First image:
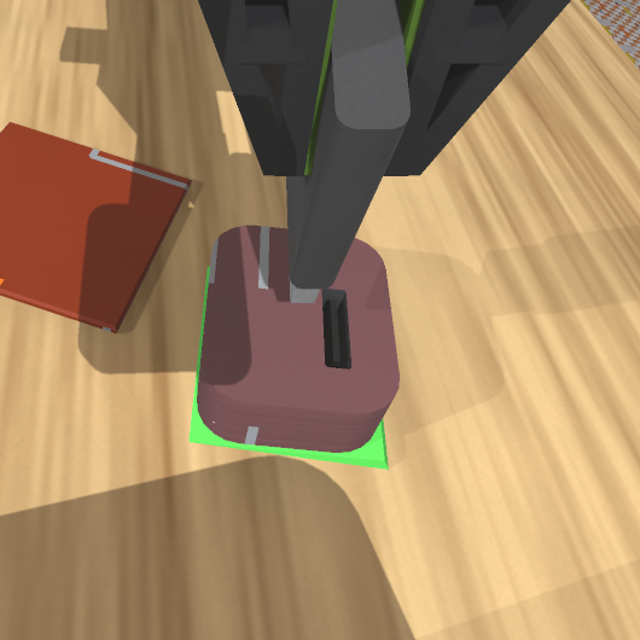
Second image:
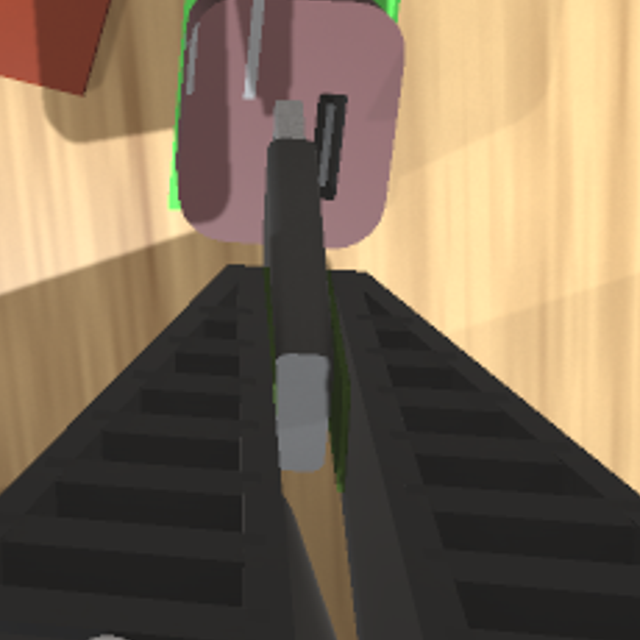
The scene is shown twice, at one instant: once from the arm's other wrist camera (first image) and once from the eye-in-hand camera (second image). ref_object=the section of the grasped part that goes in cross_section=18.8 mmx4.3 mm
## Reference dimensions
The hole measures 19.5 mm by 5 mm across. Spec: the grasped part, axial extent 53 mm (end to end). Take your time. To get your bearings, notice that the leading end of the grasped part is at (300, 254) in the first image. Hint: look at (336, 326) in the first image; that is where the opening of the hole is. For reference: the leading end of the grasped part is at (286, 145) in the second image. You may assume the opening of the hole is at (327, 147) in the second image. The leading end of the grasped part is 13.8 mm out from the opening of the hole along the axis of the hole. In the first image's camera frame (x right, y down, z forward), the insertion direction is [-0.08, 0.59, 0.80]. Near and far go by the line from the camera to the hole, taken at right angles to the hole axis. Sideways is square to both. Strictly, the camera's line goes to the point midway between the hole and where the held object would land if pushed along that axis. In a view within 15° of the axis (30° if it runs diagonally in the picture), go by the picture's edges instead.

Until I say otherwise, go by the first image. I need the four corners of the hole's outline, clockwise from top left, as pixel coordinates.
(321, 287), (346, 290), (351, 369), (325, 366)
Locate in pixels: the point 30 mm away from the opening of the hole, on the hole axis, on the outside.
(380, 205)
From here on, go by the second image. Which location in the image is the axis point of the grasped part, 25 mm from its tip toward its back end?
(291, 256)
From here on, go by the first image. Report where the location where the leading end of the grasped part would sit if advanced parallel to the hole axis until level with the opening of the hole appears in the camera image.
(287, 304)
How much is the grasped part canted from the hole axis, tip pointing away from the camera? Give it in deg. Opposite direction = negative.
21
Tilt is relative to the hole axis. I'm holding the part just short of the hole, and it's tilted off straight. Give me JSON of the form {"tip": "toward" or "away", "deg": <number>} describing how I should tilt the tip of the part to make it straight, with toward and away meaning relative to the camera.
{"tip": "toward", "deg": 21}
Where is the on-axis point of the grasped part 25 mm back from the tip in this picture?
(322, 179)
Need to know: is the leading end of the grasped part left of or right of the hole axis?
left
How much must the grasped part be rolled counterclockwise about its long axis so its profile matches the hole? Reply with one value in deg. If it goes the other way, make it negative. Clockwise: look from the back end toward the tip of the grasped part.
-5
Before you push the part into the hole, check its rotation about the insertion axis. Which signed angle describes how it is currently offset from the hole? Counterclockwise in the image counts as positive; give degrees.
+5°
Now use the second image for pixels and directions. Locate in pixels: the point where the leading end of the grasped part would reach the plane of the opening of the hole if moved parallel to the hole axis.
(275, 119)
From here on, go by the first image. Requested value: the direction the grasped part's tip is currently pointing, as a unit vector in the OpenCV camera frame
[0.00, 0.28, 0.96]
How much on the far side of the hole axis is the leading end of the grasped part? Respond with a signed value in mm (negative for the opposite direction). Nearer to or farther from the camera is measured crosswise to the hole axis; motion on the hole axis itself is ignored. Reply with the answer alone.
2.0
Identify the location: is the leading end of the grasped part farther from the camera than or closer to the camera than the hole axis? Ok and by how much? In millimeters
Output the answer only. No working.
2.0 mm farther
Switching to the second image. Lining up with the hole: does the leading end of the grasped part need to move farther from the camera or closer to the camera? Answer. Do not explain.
farther
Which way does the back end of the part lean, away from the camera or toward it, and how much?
Away from the camera, 17 degrees.
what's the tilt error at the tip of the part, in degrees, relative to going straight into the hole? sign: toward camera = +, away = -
+17°
